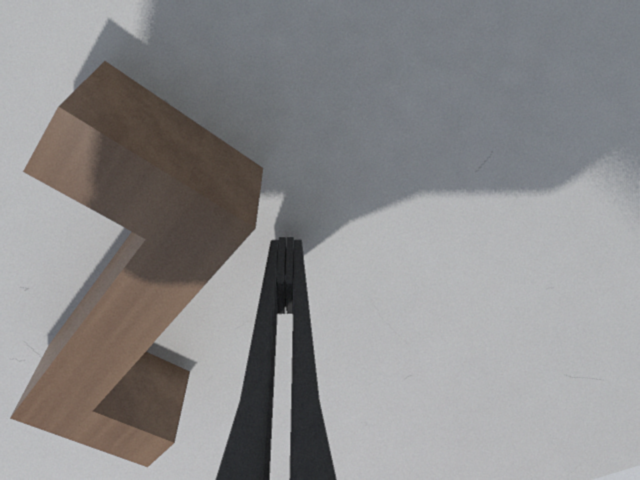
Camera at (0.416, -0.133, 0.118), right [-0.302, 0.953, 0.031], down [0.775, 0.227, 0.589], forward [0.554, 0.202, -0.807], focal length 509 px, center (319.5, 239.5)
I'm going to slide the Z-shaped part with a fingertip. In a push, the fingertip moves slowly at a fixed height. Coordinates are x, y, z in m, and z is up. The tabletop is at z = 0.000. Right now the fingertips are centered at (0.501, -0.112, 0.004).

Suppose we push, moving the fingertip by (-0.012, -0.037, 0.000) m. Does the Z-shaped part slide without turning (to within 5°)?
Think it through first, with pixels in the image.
The push goes from (286, 252) to (158, 183).
In the image, it goes mostly left.
The center of mass is at (130, 299). Projected to the push's height, it's at (139, 276).
The push's line passes above the center of mass.
Pushing left, above the center of mass, turns it counterclockwise.
Answer: No

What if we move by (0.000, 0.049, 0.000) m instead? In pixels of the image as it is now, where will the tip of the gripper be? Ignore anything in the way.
(443, 289)

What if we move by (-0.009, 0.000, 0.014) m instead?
(294, 258)

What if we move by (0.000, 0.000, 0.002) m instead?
(286, 257)

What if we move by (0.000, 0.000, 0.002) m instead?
(286, 258)
